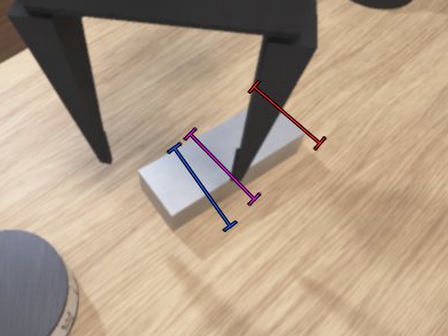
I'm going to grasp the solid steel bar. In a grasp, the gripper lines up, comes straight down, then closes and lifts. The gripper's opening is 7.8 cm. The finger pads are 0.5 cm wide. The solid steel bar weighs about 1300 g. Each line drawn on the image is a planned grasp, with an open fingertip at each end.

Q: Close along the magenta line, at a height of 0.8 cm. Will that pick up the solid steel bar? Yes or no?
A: Yes
